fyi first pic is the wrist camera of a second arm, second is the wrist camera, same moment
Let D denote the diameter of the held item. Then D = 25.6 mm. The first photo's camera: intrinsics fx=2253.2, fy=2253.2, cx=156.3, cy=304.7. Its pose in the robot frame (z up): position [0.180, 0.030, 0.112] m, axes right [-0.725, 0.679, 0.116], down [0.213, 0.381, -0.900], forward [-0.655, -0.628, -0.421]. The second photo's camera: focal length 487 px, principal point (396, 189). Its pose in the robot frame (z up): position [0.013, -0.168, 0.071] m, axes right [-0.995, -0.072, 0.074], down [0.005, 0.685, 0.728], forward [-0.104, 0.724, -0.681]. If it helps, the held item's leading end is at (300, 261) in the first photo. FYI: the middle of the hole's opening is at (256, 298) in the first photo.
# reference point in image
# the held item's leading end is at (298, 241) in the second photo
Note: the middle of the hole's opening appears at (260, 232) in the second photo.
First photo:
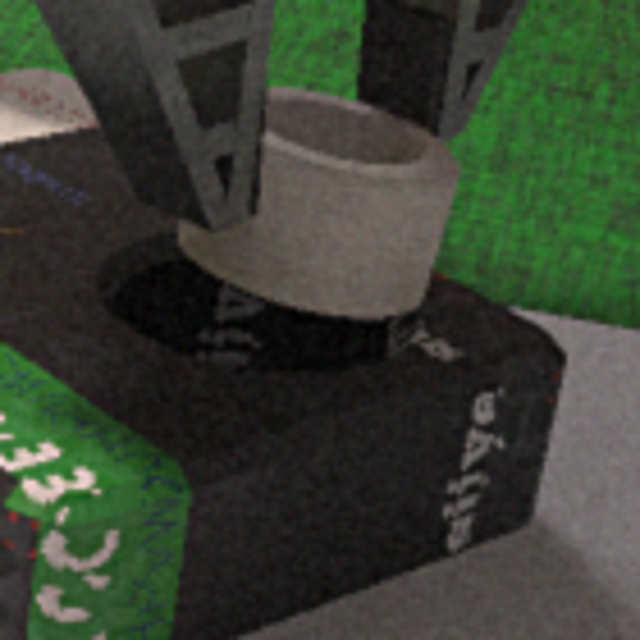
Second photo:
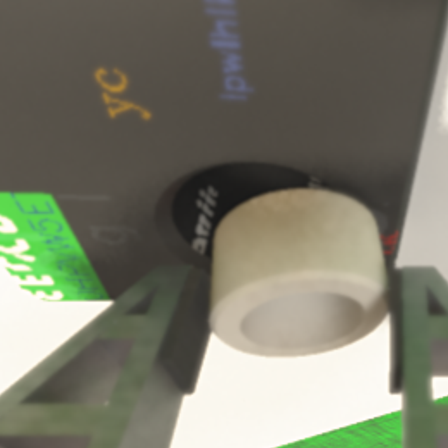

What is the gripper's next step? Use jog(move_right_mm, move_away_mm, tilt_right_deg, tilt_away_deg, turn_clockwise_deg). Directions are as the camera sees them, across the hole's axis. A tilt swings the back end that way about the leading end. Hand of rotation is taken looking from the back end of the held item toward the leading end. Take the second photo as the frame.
jog(-6.2, 1.5, -7, -2, 0)
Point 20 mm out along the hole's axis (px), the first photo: (285, 109)
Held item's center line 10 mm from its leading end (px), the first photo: (326, 169)
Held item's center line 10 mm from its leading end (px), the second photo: (302, 296)
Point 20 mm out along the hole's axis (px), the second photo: (243, 348)
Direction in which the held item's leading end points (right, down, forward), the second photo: [-0.18, -0.75, 0.63]
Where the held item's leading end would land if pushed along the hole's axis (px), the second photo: (299, 229)
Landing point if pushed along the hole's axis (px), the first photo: (297, 282)

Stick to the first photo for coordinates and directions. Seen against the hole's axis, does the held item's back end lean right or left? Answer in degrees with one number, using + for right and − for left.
6.2

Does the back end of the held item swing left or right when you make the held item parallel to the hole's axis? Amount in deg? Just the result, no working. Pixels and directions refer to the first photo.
Left, 6.2 deg
